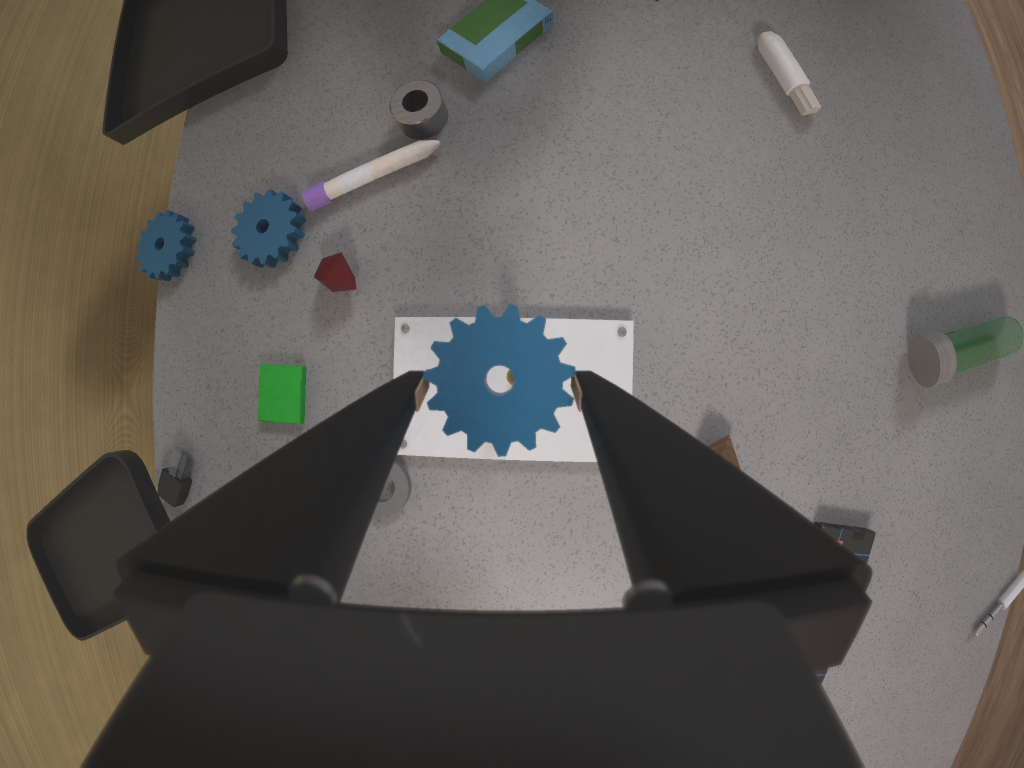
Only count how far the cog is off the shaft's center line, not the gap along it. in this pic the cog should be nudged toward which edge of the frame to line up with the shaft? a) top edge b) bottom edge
a

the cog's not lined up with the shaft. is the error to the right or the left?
to the left

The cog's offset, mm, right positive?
-1.4 mm

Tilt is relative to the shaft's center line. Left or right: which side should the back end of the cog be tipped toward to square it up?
Left
